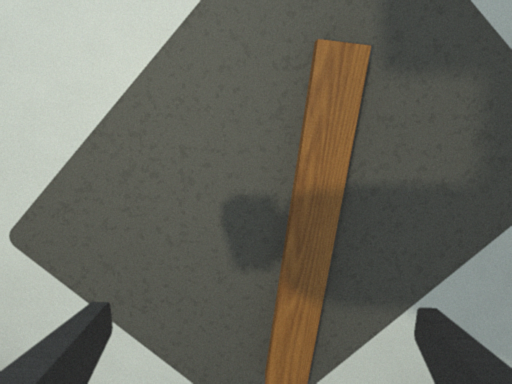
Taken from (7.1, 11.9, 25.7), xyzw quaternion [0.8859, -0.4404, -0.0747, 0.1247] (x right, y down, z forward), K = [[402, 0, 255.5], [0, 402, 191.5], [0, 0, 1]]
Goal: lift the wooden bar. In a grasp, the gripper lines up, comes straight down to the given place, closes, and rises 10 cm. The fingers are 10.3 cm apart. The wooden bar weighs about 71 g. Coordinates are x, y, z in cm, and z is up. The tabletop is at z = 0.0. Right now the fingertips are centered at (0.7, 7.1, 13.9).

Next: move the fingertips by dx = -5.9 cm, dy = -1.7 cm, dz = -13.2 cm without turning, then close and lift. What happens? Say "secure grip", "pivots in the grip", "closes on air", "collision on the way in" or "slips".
collision on the way in

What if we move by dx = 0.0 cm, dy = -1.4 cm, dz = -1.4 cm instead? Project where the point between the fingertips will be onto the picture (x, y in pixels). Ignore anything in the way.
(292, 317)
